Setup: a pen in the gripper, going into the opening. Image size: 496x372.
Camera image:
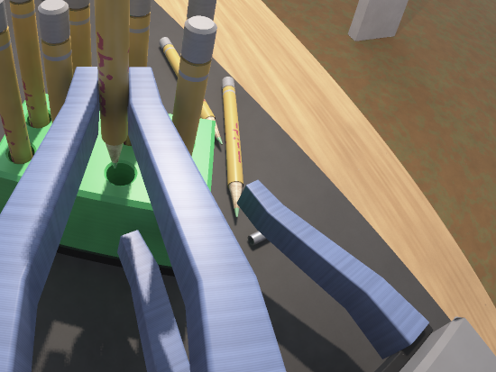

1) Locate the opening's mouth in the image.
(120, 172)

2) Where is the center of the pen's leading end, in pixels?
(114, 167)

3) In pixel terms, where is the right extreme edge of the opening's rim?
(135, 173)

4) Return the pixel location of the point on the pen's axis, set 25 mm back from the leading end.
(114, 129)

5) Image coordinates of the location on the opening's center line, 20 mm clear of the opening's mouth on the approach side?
(121, 140)

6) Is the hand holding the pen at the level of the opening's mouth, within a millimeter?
No

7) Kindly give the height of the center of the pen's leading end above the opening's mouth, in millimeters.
3.2

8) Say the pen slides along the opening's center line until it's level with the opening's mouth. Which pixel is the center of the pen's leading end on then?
(114, 172)

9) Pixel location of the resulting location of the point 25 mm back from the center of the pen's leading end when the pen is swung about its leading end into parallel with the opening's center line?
(115, 124)

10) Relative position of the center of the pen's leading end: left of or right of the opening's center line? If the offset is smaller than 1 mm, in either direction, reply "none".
Left

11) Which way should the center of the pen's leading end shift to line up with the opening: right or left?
Right

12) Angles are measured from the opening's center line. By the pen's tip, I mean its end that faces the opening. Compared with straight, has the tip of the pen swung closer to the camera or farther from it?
farther

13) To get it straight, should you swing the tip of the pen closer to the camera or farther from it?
closer

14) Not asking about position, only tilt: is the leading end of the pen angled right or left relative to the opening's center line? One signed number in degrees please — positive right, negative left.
1
